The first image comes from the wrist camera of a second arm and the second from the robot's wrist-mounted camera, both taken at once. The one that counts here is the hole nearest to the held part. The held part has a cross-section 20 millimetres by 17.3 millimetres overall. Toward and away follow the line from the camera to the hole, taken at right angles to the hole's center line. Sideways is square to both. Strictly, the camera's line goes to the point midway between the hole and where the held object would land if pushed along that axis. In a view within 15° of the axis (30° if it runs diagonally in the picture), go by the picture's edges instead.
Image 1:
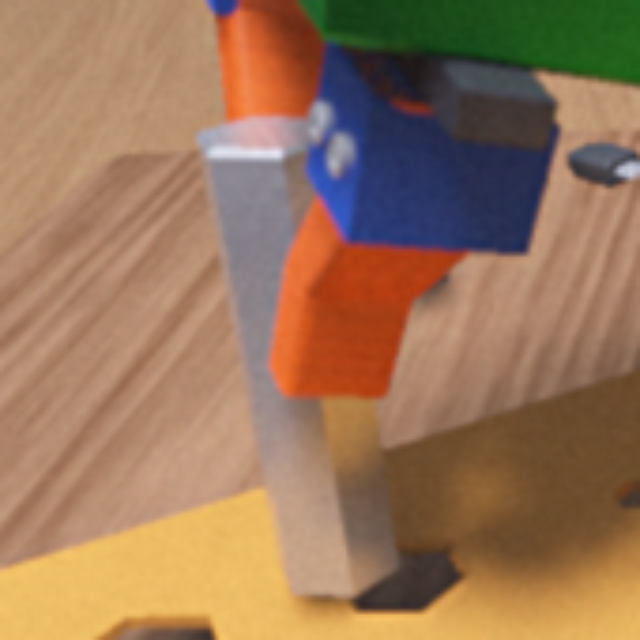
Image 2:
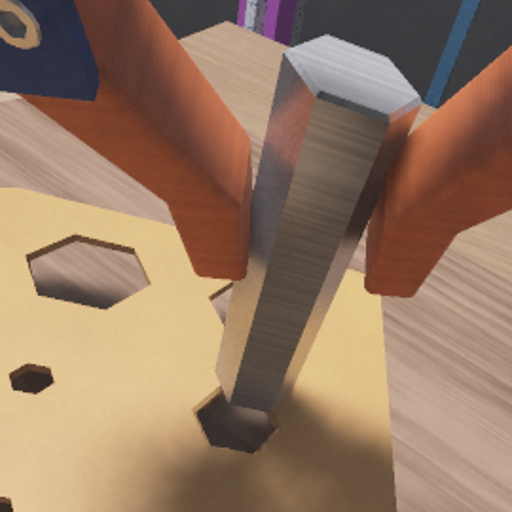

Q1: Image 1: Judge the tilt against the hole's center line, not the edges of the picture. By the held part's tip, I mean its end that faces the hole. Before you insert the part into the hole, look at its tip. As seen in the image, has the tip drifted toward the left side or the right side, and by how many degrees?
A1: The left side, 6 degrees

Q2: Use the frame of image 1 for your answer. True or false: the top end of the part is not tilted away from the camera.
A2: False

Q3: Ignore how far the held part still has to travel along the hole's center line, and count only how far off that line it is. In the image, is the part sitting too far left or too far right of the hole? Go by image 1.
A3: Left

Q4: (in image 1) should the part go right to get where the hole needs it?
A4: yes

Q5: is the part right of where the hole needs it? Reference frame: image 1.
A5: no
